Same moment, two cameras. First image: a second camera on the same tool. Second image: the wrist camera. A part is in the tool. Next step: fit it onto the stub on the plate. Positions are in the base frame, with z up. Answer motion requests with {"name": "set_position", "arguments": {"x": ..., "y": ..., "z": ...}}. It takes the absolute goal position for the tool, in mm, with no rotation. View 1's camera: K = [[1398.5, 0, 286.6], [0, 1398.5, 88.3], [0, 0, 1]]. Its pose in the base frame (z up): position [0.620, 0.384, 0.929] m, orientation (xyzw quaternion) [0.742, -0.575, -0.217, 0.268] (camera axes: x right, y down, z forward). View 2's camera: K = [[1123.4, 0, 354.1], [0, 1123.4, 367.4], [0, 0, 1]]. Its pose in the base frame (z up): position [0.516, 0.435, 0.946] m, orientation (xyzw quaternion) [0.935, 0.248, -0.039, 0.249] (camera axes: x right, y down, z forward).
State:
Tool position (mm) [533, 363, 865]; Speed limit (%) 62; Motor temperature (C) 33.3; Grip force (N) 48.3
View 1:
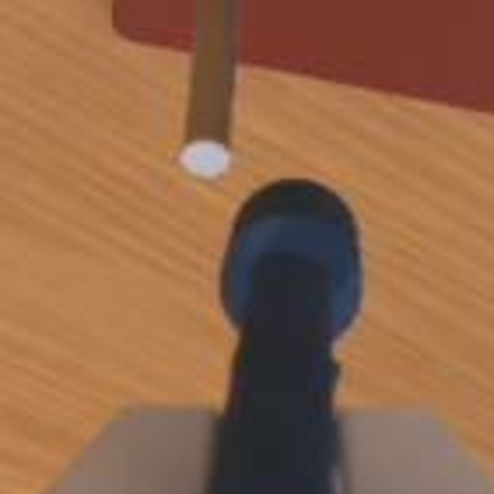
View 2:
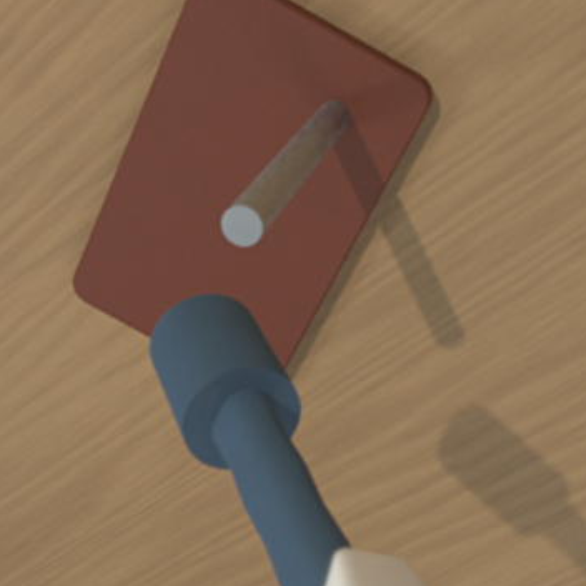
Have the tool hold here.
{"name": "set_position", "arguments": {"x": 533, "y": 363, "z": 865}}
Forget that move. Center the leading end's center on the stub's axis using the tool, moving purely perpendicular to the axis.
{"name": "set_position", "arguments": {"x": 529, "y": 374, "z": 865}}
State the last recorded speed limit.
62%
